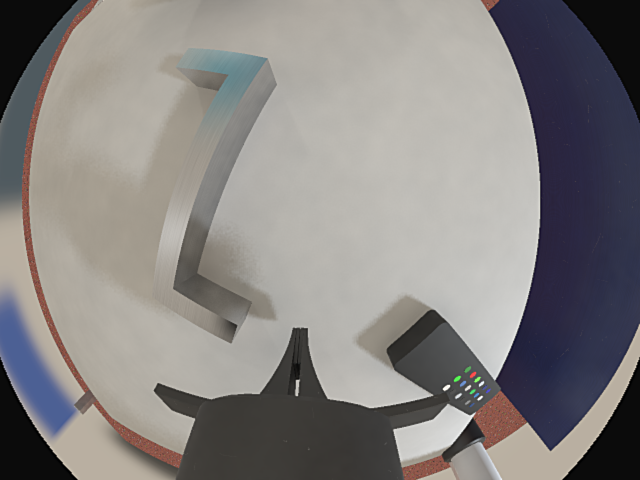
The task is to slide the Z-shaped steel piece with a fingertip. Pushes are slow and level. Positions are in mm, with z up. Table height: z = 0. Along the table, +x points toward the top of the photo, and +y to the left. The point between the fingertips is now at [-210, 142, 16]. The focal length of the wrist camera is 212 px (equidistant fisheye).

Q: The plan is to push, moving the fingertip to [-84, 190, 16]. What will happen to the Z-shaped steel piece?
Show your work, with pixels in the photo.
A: The push goes from [301, 336] to [214, 123].
In the photo, it goes mostly up.
The center of mass is at [202, 183].
The push's line passes right of the center of mass.
Pushing up, right of the center of mass, turns it counterclockwise.
Answer: It slides, and turns counterclockwise by about 15° (seen from above).

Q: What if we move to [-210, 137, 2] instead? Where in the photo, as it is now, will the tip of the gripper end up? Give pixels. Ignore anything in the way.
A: [309, 324]

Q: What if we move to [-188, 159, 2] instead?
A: [274, 294]

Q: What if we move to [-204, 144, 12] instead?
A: [298, 324]
